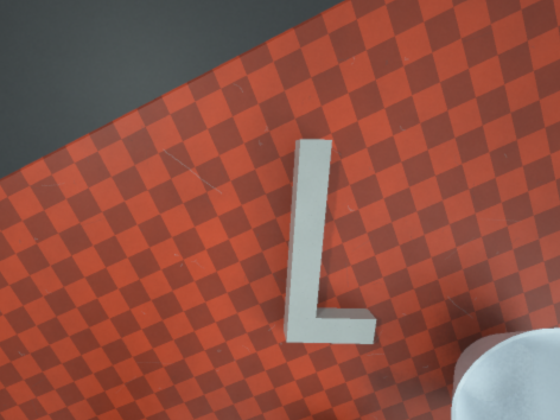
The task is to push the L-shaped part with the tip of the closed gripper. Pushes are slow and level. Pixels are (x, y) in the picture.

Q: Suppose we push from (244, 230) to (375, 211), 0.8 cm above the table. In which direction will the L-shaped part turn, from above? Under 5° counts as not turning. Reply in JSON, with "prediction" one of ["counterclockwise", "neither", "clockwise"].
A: {"prediction": "clockwise"}
